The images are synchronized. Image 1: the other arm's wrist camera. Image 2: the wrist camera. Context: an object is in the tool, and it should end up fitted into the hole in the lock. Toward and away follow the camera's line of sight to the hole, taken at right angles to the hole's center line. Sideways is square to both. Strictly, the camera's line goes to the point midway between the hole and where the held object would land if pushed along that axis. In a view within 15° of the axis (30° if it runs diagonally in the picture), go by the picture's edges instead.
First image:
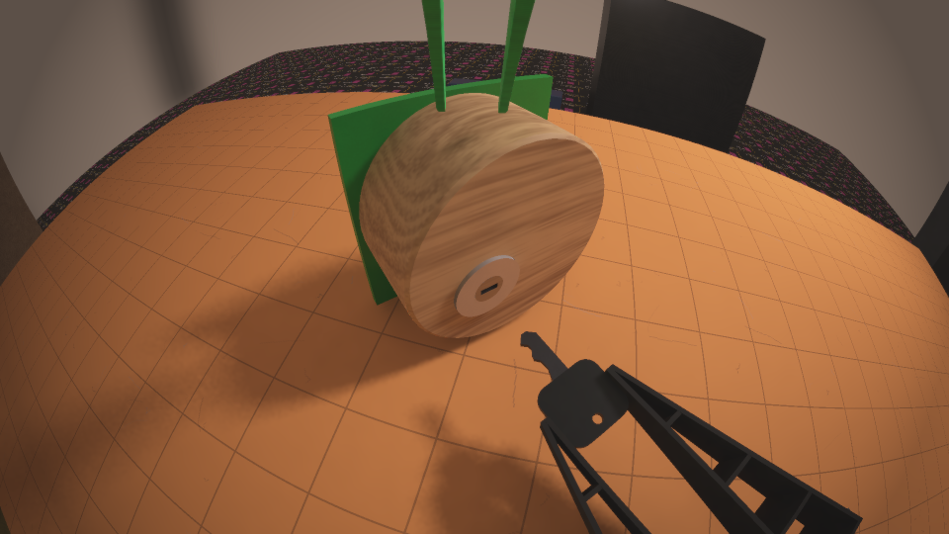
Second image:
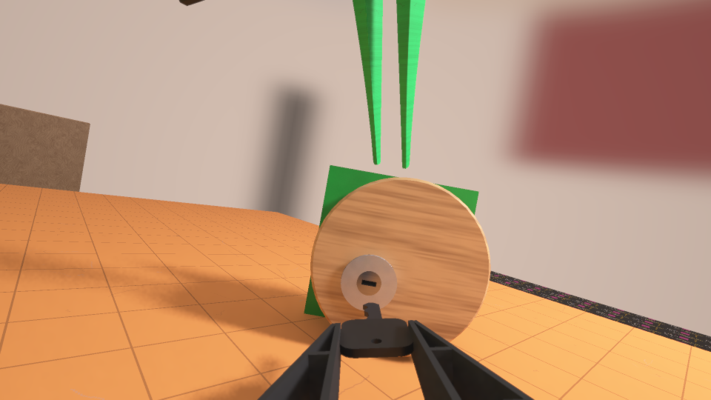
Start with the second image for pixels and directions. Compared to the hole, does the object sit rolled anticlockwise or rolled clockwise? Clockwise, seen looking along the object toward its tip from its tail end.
anticlockwise
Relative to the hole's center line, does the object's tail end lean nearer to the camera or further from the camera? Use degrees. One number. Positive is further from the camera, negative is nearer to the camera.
0
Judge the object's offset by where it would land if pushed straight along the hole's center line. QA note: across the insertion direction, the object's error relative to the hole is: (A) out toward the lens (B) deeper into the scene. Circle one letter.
B
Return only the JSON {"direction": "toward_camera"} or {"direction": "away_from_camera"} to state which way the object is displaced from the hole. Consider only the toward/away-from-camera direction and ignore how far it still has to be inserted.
{"direction": "away_from_camera"}
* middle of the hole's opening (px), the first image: [489, 288]
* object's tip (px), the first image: [523, 334]
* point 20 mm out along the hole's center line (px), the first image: [518, 322]
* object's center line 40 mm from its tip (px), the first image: [590, 411]
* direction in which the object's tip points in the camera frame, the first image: [-0.54, -0.62, 0.57]
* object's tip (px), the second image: [370, 304]
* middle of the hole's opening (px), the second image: [369, 283]
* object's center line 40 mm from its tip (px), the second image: [375, 341]
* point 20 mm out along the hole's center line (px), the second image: [370, 294]
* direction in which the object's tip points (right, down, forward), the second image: [0.00, -0.02, 1.00]
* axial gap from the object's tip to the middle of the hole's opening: 23.4 mm
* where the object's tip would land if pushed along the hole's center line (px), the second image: [368, 290]
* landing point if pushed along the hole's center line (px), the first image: [489, 295]
